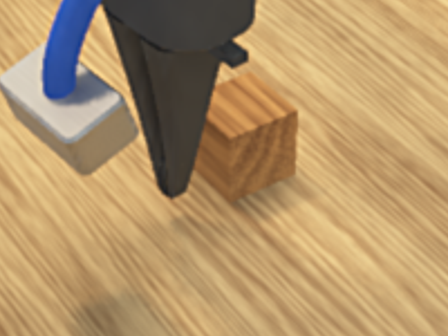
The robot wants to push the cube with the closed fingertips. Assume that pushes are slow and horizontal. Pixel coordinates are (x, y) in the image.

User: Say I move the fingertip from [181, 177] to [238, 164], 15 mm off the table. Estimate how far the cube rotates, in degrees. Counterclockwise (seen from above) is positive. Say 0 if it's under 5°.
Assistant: 15

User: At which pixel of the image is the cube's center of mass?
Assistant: [240, 136]
